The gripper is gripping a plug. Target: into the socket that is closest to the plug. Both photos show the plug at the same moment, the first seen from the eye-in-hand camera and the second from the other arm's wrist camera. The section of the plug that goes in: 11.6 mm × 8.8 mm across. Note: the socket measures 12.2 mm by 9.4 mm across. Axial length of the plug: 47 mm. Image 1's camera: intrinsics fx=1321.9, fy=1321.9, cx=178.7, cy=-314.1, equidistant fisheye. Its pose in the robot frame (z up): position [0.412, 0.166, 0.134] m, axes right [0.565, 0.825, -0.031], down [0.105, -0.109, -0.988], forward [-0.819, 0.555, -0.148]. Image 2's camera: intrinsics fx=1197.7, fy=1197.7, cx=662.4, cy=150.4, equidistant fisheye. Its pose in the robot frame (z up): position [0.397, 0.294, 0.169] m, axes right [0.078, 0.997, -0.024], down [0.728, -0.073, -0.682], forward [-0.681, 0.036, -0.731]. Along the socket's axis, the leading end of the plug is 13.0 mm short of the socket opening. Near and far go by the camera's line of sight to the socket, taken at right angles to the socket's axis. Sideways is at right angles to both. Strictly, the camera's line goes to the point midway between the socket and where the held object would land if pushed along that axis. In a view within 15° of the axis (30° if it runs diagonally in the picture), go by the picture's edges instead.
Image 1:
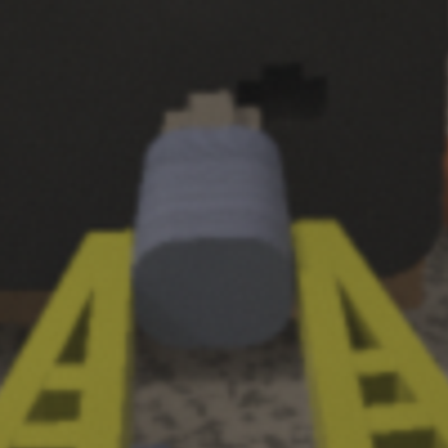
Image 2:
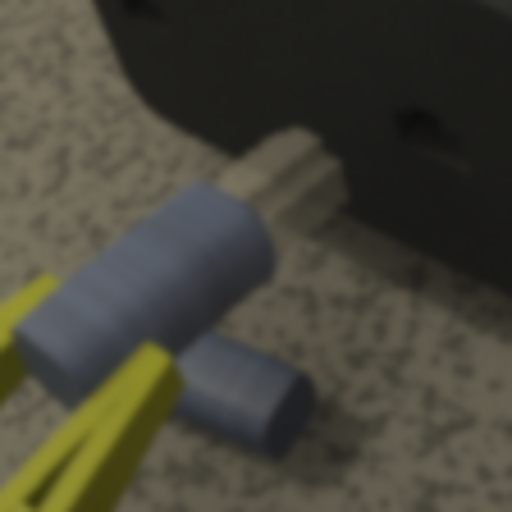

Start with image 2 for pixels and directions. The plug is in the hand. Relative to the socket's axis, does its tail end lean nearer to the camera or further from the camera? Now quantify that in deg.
Nearer, 6°
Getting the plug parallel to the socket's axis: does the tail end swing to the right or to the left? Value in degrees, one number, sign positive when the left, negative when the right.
-6
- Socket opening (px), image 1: (282, 101)
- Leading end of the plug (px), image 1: (213, 133)
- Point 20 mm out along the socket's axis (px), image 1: (295, 173)
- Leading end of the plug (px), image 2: (314, 164)
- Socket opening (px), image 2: (430, 140)
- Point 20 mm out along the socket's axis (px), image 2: (339, 238)
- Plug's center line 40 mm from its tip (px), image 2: (92, 343)
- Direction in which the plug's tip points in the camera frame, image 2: [0.51, -0.52, 0.68]
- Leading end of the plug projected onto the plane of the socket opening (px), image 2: (373, 104)
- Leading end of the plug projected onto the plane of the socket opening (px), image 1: (210, 89)
